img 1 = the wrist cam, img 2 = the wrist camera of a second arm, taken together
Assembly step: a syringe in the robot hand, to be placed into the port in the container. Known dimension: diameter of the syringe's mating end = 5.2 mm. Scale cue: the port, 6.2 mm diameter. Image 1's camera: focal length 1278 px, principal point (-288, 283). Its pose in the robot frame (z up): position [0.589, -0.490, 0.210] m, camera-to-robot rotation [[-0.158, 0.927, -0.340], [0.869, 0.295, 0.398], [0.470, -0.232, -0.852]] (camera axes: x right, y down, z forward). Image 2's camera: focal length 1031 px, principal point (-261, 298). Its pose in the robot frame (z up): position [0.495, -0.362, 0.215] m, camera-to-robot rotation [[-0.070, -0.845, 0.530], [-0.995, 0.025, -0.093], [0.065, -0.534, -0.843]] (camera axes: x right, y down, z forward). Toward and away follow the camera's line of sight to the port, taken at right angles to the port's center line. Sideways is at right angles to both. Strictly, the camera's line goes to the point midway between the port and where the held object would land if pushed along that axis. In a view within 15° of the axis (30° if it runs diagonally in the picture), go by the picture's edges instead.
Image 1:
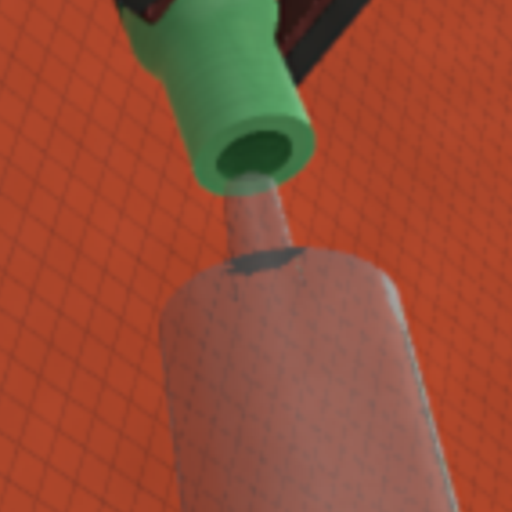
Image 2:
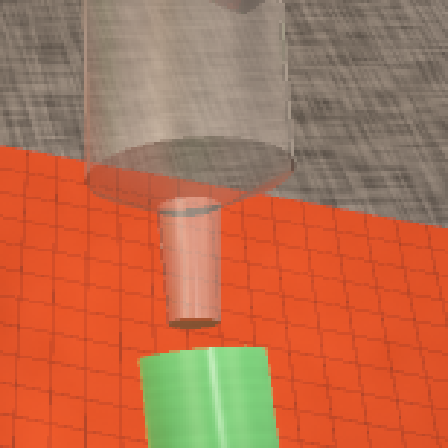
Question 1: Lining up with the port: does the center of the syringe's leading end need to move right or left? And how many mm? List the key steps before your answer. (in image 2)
Leading end at (193, 323), port at (200, 354)
Gap along the axis ≈ 2.9 mm
Pushed straight in, it lands at (197, 356)
Its miss has a component of 3.2 px left
Scale that way ≈ 12.72 px/mm
Offset = 3.2 / 12.72 = 0.3 mm
Answer: right, 0.3 mm

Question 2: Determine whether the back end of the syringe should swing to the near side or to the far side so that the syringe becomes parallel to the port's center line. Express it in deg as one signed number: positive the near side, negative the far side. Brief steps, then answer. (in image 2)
Leading end at (193, 323)
30 mm back along its center line: (179, 18)
If it were straight, that would be at (152, 6)
The difference has a component of 14.7 px to the far side
At about 4.35 px/mm, that's 14.7 / 4.35 = 3.4 mm
Its back end leans asin(3.4 / 30) = 7° that way, so its leading end points to the near side
Answer: 7

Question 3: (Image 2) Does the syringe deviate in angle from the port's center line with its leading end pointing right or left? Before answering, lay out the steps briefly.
Leading end at (193, 323)
30 mm back along its center line: (179, 18)
If it were straight, that would be at (152, 6)
The difference has a component of 26.0 px right
At about 11.74 px/mm, that's 26.0 / 11.74 = 2.2 mm
Its back end leans asin(2.2 / 30) = 4° that way, so its leading end points left
Answer: left

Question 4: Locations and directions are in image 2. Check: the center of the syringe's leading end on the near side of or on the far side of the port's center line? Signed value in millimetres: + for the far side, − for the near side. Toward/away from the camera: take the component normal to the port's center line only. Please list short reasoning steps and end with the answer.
Image 2: leading end at (193, 323), port at (200, 354)
Image 1: leading end at (248, 189), port at (254, 156)
Let g be the gap along the axis, d the offset away from image 2's camera, and s the offset to the right in image 2
s ≈ -0.3 mm
In image 2 it looks 2.8 mm out along the axis: 0.99 g - 0.11 d = 2.8
In image 1 it looks -1.3 mm across the axis (right is positive): -1.0 d + 0.01 s = -1.3
Solving: g = 3.0 mm, d = 1.3 mm
Answer: 1.3
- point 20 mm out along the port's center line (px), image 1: (329, 349)
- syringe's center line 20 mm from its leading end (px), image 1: (288, 386)
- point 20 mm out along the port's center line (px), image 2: (171, 133)
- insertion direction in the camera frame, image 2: [0.04, 0.98, -0.19]
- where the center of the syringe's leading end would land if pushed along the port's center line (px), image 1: (239, 164)
